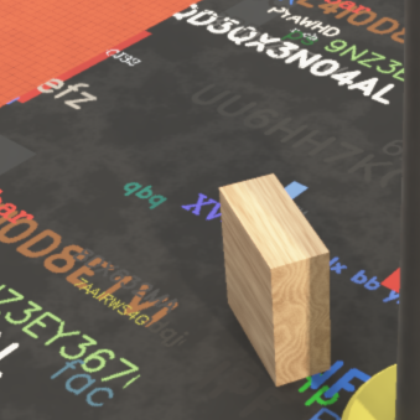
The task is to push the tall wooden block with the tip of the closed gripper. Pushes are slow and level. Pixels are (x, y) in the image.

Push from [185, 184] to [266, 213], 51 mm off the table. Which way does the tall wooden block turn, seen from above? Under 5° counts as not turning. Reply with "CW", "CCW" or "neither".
CW
